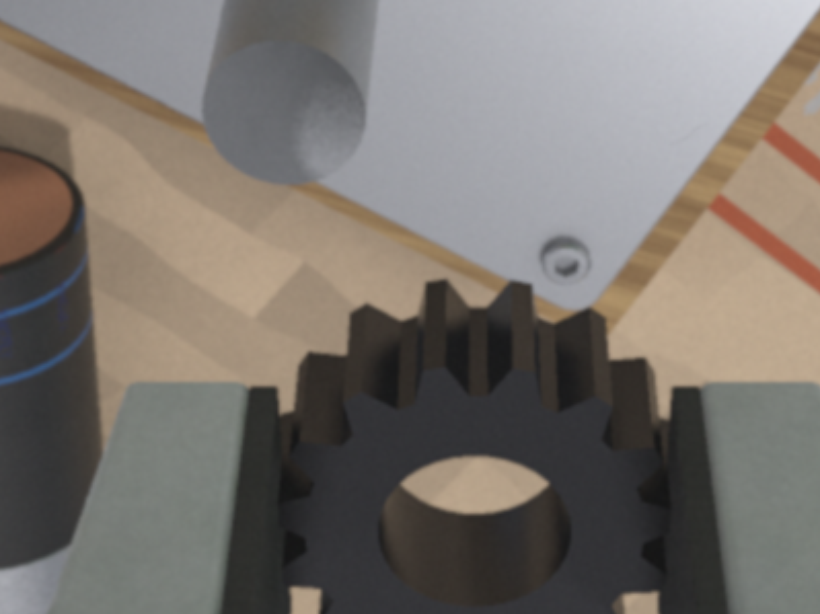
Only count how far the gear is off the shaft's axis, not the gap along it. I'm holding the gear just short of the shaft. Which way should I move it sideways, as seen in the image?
Left.
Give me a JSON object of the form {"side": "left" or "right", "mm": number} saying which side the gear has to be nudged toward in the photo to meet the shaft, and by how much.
{"side": "left", "mm": 15}
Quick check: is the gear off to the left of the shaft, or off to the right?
It's off to the right.
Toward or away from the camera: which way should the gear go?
Toward the camera
